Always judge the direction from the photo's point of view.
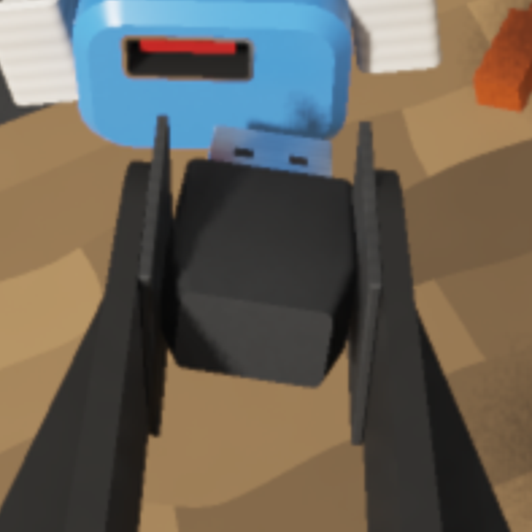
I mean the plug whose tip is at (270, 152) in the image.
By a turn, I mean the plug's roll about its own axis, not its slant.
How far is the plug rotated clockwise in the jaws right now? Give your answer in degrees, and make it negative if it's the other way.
6
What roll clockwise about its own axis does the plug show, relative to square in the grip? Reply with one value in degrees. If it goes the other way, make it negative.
6
